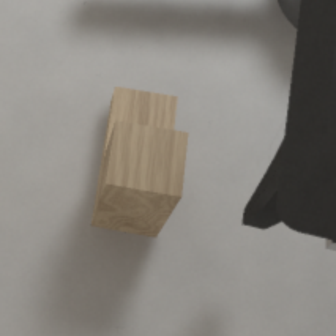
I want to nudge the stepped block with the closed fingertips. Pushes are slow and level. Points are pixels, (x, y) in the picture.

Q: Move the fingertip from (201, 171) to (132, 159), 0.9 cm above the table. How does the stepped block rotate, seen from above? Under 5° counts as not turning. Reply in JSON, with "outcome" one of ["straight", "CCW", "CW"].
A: {"outcome": "CCW"}
